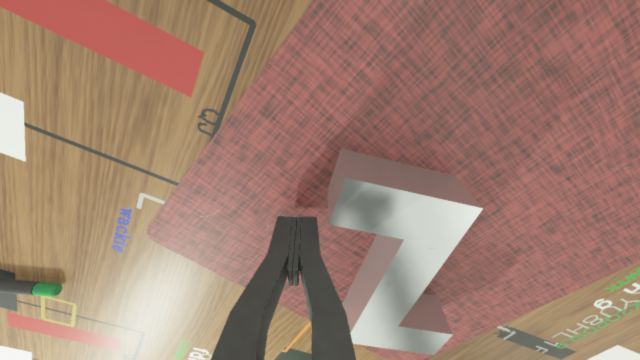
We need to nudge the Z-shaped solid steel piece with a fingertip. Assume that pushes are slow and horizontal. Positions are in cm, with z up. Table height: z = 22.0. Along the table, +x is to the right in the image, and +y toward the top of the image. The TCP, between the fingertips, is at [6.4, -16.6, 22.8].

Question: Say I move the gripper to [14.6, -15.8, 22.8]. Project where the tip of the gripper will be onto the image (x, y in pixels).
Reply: [450, 213]

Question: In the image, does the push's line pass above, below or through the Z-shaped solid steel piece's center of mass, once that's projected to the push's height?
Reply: Above it

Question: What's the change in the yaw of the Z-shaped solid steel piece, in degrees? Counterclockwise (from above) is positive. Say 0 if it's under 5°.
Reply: -31
